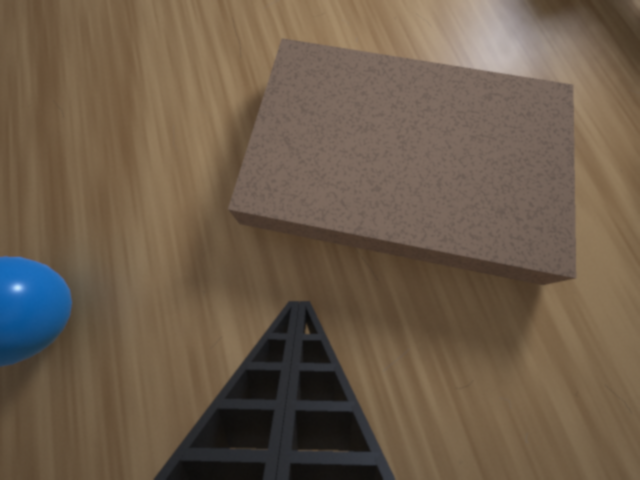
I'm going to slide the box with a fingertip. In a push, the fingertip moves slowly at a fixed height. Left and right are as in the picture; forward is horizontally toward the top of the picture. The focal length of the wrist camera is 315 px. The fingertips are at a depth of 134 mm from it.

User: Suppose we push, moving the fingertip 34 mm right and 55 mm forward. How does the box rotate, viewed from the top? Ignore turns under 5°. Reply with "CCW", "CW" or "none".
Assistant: none
